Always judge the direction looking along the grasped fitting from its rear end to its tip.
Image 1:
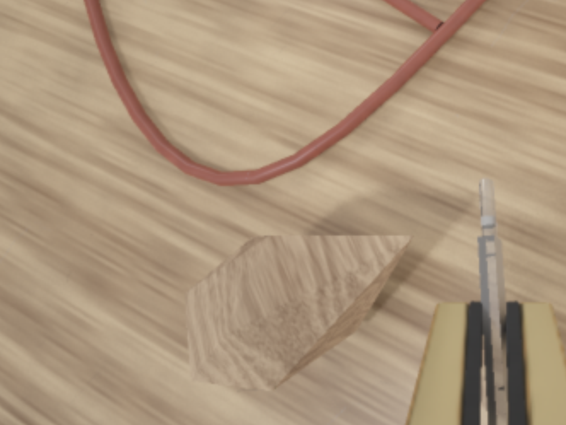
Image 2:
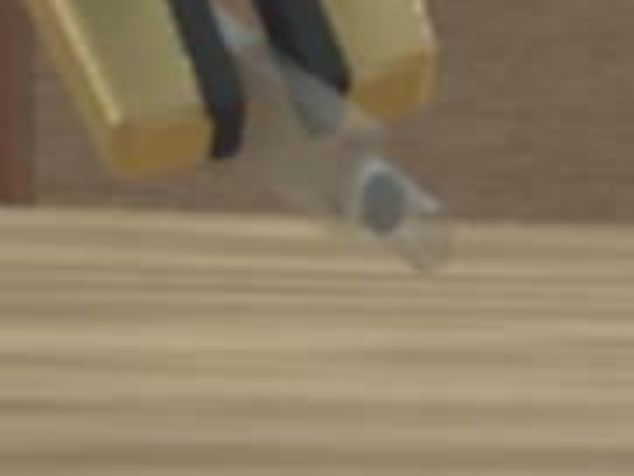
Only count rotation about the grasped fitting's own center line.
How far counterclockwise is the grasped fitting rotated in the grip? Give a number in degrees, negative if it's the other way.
13
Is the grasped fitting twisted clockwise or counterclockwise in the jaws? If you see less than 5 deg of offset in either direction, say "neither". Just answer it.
counterclockwise
